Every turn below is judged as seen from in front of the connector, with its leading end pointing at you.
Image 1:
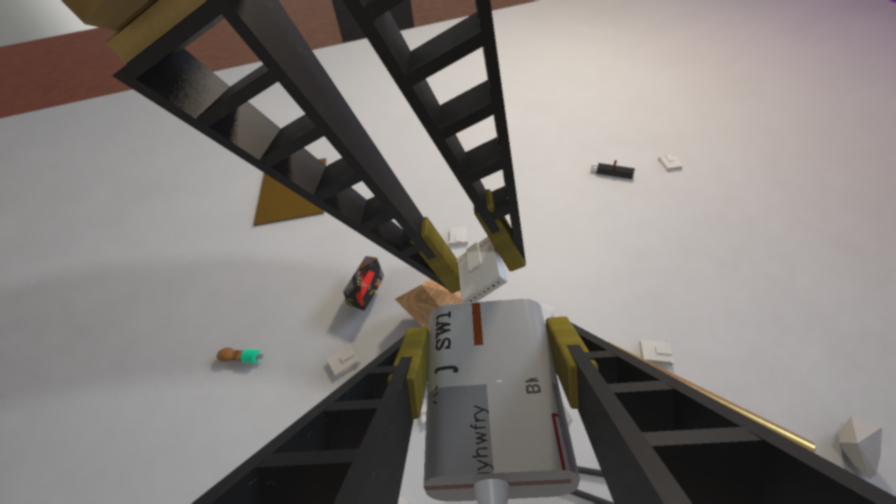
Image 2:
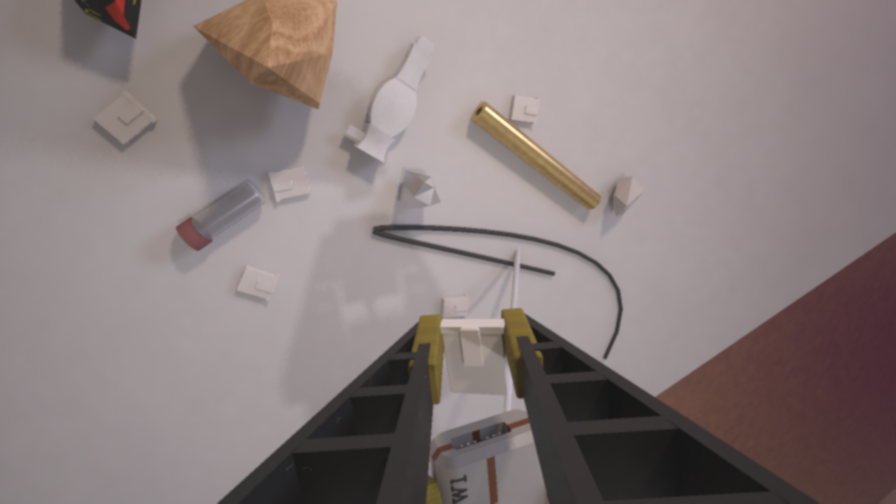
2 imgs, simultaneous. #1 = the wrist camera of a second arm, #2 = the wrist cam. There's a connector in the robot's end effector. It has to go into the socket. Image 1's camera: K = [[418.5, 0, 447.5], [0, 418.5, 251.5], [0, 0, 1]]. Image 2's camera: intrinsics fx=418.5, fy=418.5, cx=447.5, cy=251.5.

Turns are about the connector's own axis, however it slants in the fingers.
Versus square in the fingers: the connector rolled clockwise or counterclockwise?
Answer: Counterclockwise
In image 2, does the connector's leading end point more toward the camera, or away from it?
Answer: Away
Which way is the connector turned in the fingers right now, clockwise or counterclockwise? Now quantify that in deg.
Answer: Counterclockwise, 15.1°
